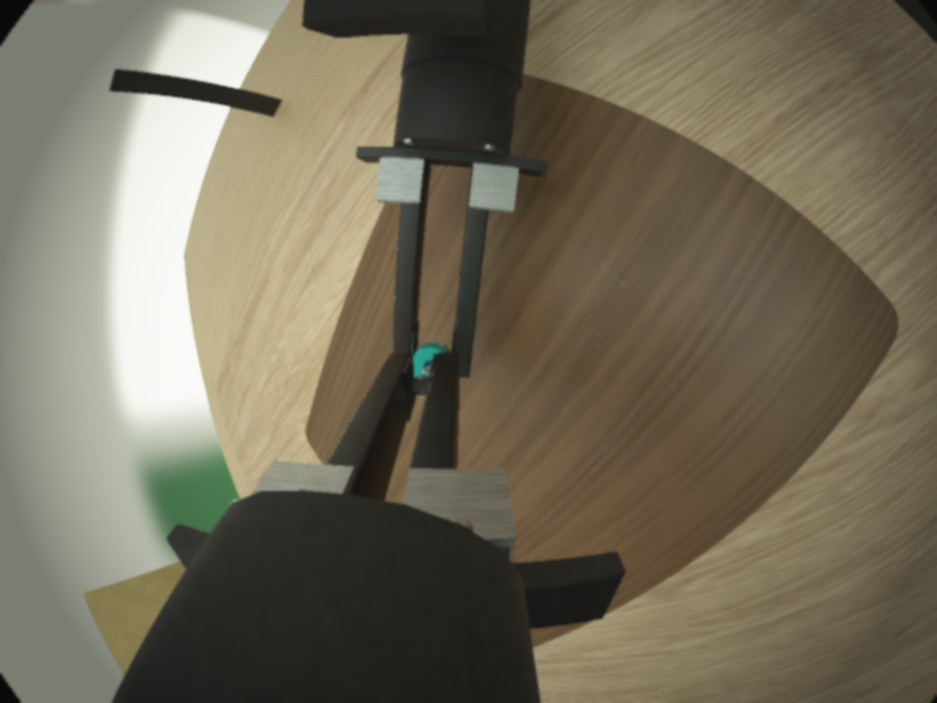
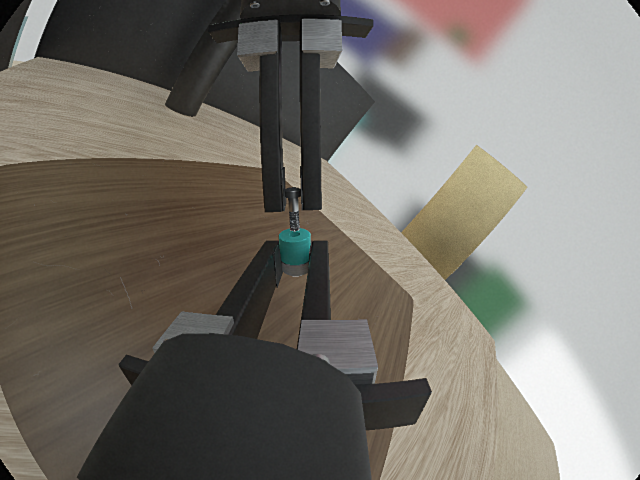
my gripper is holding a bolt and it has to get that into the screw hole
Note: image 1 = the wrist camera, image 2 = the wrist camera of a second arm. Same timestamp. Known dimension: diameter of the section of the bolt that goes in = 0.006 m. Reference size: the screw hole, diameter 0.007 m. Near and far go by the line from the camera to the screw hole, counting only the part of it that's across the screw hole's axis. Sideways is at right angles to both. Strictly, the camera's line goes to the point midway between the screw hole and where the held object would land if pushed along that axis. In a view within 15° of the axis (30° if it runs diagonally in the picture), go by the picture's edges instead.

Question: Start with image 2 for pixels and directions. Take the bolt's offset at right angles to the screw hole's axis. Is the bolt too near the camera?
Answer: No

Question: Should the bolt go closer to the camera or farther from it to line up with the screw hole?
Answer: Closer
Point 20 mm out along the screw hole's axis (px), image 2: [292, 202]
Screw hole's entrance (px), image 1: [429, 367]
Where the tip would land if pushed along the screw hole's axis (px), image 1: [428, 370]
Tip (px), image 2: [294, 229]
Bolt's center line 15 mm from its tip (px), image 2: [293, 206]
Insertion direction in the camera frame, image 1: [-0.03, -0.23, 0.97]
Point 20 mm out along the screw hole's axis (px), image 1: [425, 378]
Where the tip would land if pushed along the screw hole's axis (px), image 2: [295, 233]
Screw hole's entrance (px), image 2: [294, 234]
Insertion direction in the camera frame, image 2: [0.00, 0.88, 0.48]
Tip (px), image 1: [428, 371]
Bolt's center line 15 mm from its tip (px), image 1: [425, 380]
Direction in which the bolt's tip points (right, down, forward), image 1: [-0.03, -0.23, 0.97]

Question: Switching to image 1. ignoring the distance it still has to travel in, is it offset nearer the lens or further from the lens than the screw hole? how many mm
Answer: further from the lens, 1.7 mm

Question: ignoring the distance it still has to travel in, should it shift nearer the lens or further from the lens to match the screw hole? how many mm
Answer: nearer the lens, 1.7 mm

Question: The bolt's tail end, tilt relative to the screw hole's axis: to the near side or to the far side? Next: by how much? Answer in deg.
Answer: 0°
